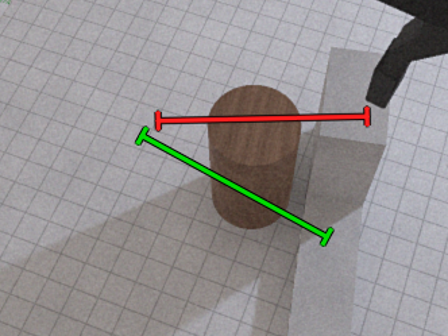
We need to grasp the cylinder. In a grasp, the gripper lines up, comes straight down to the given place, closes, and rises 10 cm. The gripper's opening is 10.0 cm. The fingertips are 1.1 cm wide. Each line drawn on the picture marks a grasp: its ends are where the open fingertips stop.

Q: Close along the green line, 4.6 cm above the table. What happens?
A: It slips out as the fingers close.
